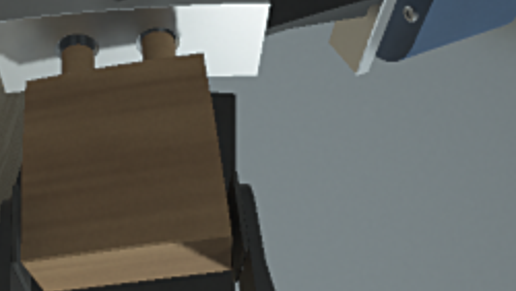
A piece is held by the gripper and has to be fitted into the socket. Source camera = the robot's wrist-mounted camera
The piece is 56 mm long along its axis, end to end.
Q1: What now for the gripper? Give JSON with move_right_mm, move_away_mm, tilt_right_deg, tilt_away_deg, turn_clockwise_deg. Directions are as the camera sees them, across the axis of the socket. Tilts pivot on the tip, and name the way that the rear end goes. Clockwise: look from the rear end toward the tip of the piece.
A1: {"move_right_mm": 0.0, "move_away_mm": 0.0, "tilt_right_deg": 0, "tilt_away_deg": 0, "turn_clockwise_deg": 7}
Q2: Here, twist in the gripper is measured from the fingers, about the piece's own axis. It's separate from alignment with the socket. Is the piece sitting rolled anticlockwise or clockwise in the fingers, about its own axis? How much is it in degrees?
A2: 8° anticlockwise
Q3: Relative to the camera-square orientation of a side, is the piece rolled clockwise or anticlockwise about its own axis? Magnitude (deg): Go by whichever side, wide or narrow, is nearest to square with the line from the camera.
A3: 8° anticlockwise
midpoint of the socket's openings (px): [117, 45]
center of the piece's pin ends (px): [117, 47]
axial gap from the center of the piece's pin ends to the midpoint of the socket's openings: 0.5 mm
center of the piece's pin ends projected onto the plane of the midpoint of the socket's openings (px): [117, 45]
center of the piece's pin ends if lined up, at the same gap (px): [117, 47]
